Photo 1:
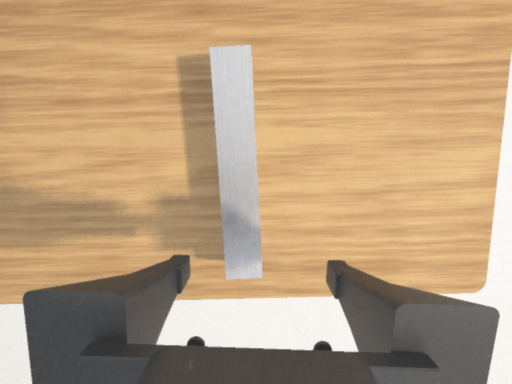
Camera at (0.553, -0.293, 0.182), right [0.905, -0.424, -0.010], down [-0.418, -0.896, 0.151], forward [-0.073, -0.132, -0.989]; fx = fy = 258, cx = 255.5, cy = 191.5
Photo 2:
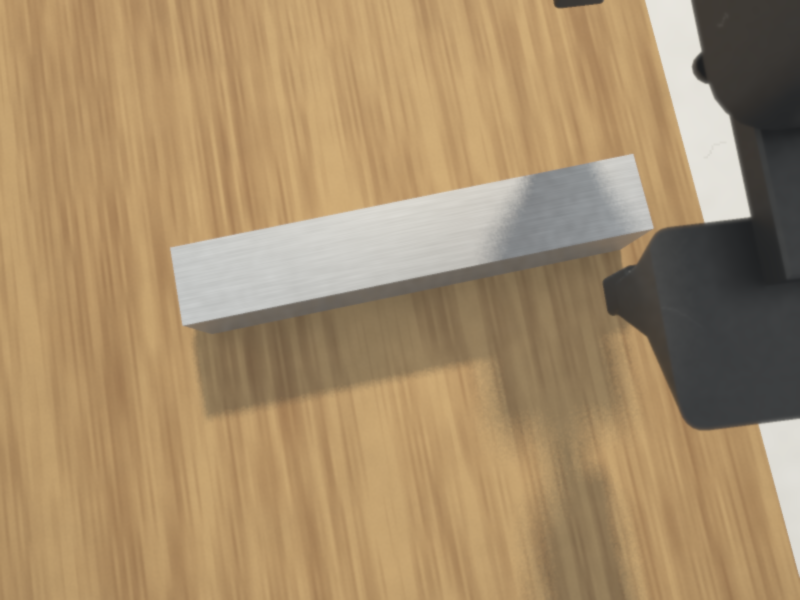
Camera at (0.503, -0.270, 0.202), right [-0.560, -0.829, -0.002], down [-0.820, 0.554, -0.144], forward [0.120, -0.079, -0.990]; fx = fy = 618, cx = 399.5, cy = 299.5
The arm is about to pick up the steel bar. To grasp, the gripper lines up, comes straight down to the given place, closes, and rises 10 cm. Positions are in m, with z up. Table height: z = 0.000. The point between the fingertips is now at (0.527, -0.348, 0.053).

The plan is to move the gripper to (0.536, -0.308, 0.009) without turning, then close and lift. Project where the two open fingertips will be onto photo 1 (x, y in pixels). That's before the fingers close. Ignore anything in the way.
(191, 182) and (298, 185)

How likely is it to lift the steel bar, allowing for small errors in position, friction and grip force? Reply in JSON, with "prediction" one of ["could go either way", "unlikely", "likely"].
{"prediction": "likely"}
